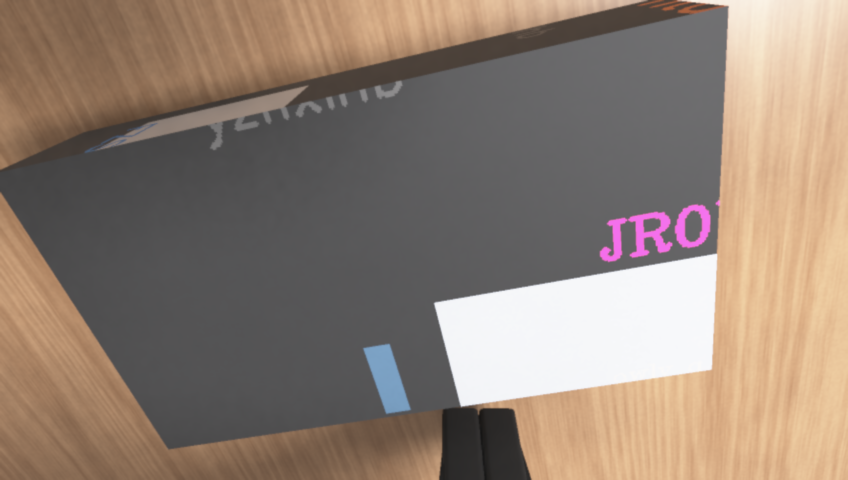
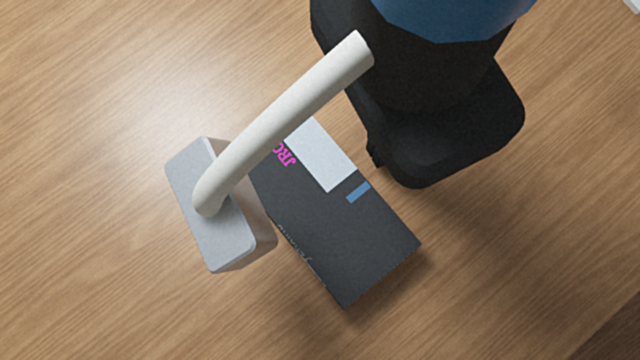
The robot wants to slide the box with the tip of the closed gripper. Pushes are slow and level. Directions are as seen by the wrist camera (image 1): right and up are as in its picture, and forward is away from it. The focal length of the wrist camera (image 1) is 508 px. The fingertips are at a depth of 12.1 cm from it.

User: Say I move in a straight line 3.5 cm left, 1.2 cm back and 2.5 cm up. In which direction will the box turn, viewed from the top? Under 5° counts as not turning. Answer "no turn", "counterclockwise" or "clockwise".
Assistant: clockwise

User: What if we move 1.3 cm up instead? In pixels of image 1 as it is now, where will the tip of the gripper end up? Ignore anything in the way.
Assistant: (476, 380)

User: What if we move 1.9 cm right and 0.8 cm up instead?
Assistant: (555, 400)
